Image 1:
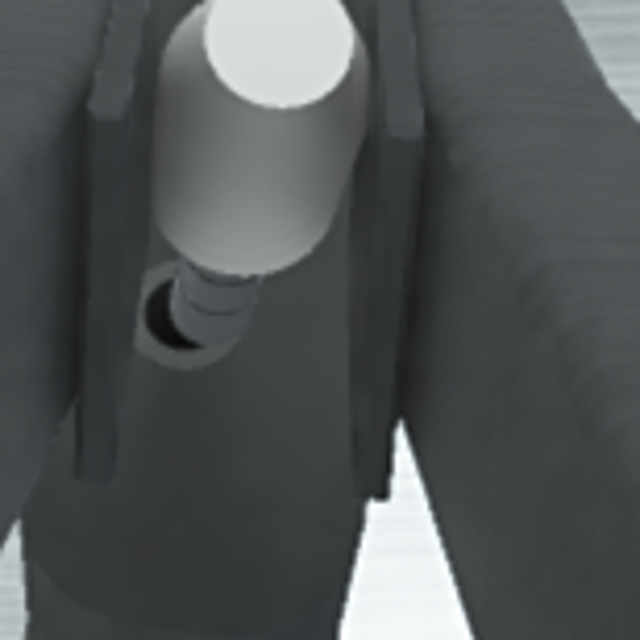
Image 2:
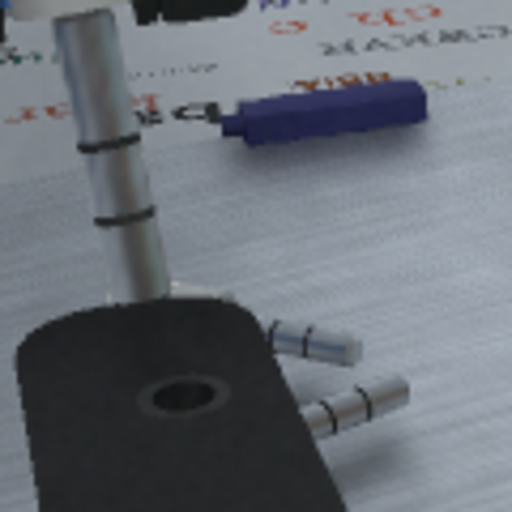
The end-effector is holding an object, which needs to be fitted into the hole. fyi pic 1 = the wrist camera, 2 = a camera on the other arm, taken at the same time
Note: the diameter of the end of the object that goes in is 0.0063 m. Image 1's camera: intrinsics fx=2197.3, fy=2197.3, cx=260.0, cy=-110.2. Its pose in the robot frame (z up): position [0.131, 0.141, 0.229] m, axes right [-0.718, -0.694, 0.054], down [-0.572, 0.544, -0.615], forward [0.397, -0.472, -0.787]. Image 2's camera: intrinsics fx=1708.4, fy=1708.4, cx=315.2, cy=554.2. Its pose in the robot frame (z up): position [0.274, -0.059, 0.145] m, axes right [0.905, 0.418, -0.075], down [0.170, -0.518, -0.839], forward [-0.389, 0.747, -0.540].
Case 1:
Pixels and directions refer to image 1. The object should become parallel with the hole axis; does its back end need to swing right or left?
Left
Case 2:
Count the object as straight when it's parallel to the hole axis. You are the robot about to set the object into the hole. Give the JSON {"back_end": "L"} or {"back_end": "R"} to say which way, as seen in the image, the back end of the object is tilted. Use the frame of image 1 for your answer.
{"back_end": "R"}
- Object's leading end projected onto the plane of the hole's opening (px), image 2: (155, 383)
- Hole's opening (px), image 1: (184, 313)
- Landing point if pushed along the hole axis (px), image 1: (206, 362)
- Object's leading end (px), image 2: (144, 303)
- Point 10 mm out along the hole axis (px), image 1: (187, 256)
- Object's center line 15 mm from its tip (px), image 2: (113, 160)
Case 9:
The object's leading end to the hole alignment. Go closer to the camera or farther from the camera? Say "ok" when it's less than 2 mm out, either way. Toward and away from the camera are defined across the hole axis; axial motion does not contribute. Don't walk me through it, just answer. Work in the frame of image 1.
Farther
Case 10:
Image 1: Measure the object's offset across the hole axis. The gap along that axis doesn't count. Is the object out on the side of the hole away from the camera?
No
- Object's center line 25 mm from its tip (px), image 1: (236, 205)
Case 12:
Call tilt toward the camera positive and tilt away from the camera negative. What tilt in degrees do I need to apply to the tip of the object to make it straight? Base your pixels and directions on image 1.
+11°
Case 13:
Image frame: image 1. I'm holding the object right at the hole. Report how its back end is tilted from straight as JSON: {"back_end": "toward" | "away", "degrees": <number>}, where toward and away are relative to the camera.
{"back_end": "toward", "degrees": 11}
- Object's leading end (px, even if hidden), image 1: (210, 309)
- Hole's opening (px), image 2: (183, 396)
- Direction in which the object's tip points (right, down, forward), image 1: [-0.09, 0.45, 0.89]
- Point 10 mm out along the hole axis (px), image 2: (172, 309)
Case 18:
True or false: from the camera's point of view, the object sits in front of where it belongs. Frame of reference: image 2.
False
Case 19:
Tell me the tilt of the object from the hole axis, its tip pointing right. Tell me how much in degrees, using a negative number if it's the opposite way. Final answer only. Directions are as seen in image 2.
4
